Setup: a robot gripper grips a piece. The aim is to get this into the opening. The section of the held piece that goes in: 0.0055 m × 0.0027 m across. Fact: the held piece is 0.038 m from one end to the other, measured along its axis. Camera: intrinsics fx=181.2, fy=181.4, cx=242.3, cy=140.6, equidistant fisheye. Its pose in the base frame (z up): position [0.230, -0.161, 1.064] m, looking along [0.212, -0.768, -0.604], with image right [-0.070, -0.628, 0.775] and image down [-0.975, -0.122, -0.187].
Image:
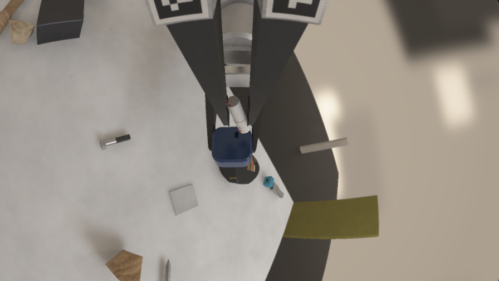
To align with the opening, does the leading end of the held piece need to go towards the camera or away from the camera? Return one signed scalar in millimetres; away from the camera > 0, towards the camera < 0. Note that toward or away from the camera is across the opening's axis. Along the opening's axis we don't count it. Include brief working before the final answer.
Tip at (245, 130), opening at (236, 134)
Gap along the axis ≈ 11.7 mm
Pushed straight in, it lands at (245, 137)
Its miss has a component of 2.6 px towards the camera
Scale that way ≈ 1.15 px/mm
Offset = 2.6 / 1.15 = 2.3 mm
Answer: 2.3

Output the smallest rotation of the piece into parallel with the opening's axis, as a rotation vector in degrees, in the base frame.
[13, -2, -1]

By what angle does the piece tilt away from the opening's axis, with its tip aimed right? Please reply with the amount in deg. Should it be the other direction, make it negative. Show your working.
Tip at (245, 130)
30 mm back along its center line: (235, 108)
If it were straight, that would be at (247, 107)
The difference has a component of 11.7 px left
At about 1.7 px/mm, that's 11.7 / 1.7 = 6.9 mm
Its back end leans asin(6.9 / 30) = 13° that way, so its tip points right
Answer: 13

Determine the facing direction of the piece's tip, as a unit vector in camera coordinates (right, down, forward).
[0.21, 0.38, 0.90]

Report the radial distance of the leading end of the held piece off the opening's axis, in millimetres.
7.3 mm
